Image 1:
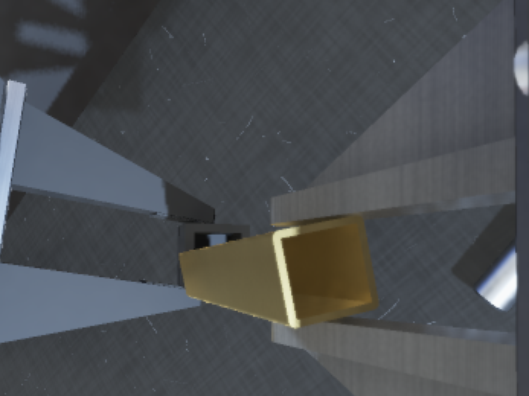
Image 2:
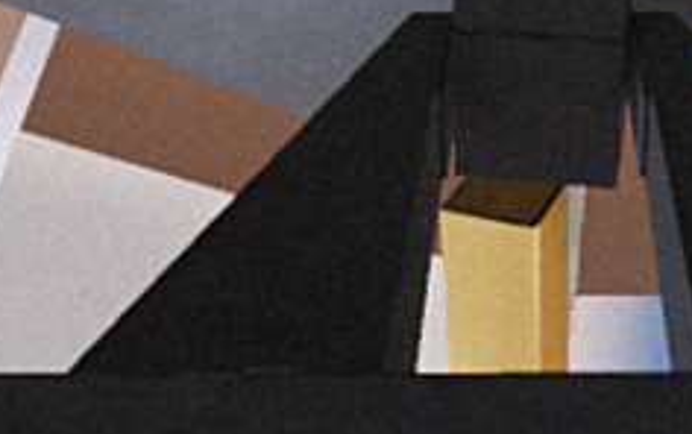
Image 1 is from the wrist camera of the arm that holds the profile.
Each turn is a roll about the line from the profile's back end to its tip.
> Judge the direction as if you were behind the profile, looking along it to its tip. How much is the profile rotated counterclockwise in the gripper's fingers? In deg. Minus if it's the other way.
11
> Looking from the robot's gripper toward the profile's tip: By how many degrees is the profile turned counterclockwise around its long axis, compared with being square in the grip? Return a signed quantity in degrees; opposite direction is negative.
11
